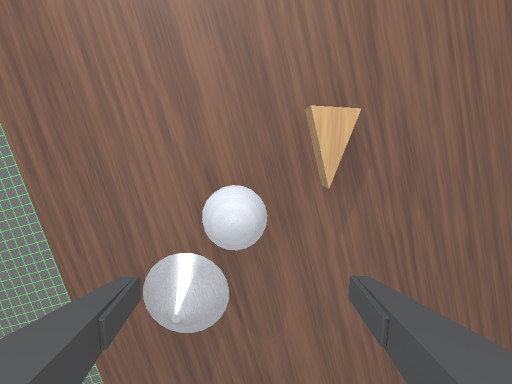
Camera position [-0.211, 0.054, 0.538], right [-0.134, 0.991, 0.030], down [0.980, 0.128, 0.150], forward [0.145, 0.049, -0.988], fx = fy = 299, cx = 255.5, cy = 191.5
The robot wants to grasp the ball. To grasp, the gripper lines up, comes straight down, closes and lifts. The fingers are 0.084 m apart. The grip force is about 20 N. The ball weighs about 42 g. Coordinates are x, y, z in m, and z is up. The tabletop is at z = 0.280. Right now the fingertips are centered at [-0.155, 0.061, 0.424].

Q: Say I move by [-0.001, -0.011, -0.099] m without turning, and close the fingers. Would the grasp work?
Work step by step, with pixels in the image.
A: Open fingertips: [172, 221] and [288, 221]
Their height above the table: 0.045 m
Way in: clear.
The fingers overlap it by 0.006 m from their tips.
They meet a corner or a slope.
That's too steep for friction to hold.
Answer: No

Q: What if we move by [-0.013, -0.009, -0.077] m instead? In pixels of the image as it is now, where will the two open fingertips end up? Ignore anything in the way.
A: [170, 211] and [300, 211]

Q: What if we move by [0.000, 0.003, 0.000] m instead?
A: [148, 287] and [355, 287]

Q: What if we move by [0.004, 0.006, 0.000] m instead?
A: [154, 299] and [360, 298]

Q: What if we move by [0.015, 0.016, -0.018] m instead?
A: [185, 304] and [362, 303]
